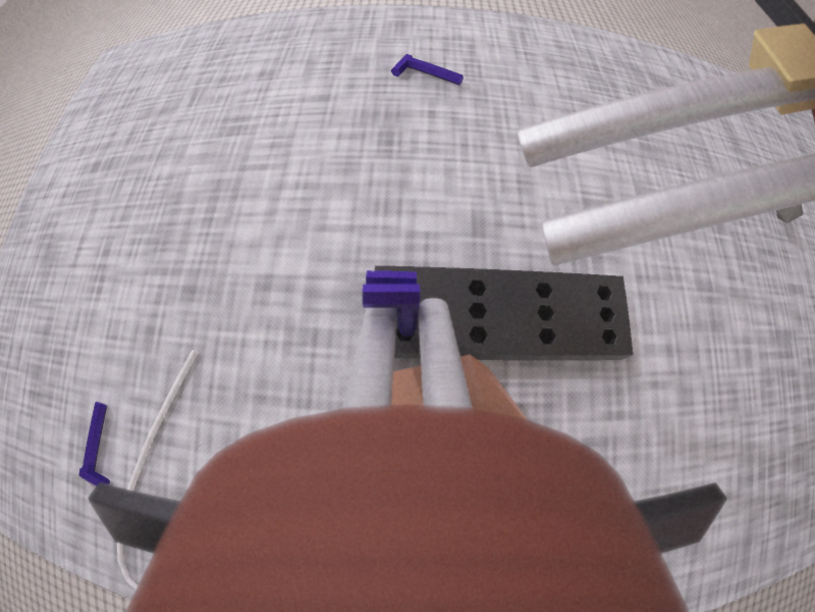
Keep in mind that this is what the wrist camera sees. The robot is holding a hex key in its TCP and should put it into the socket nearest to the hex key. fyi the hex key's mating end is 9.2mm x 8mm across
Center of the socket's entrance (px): [405, 332]
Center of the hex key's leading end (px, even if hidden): [407, 328]
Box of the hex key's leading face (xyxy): [399, 321, 415, 335]
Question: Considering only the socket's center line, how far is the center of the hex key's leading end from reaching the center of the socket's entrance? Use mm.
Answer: Can't tell exactly when looking along the axis: about 0 to 20 mm. A side view would settle it.
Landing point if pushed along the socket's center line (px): [407, 331]
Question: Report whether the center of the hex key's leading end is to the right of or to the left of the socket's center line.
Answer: Right
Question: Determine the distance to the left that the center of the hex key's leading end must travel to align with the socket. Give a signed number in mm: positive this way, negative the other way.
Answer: 1.1
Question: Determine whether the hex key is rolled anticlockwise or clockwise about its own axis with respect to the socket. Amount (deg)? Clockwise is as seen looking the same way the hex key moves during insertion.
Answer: 1.8 deg anticlockwise
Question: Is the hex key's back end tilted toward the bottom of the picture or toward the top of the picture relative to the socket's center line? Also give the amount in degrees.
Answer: 0.2 deg down
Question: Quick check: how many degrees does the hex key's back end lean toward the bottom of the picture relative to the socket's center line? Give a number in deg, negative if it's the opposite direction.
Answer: 0.2
